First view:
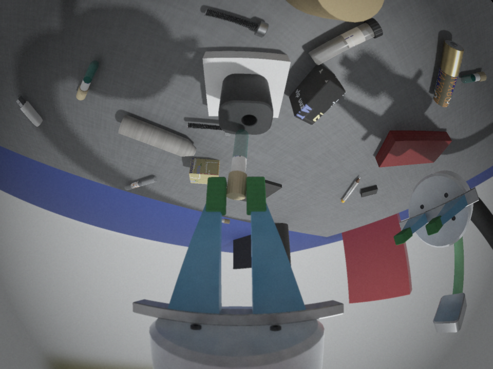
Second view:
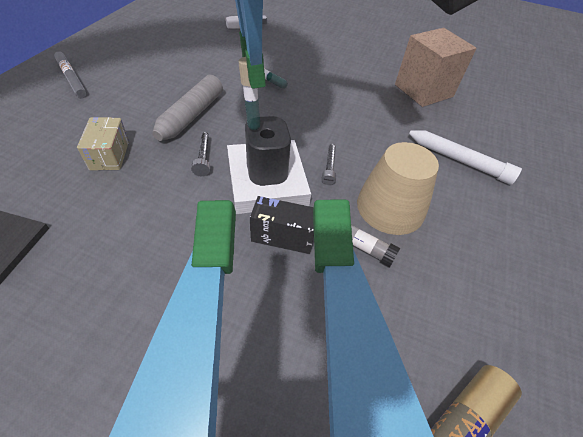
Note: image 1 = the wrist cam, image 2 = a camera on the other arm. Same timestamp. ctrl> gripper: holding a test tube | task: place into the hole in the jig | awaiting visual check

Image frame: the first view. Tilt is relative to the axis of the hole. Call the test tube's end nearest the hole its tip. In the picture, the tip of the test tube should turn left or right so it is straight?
left

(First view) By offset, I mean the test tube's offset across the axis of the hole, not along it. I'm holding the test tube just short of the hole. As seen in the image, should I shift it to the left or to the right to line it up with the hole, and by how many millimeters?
To the right, 4.4 mm

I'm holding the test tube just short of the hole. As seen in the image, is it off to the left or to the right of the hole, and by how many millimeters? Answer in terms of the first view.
To the left, 4.4 mm

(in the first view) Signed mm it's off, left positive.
4.4 mm

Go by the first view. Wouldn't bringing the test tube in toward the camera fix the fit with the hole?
Yes

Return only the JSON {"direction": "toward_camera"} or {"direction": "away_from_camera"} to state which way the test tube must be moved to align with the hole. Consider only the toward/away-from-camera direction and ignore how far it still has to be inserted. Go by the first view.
{"direction": "toward_camera"}

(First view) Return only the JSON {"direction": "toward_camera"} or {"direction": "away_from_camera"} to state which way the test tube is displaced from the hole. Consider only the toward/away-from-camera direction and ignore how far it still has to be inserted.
{"direction": "away_from_camera"}

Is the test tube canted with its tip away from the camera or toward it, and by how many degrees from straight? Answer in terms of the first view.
Tip toward the camera, 3°

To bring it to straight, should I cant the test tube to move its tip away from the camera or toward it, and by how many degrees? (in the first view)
Tip away from the camera, 3°
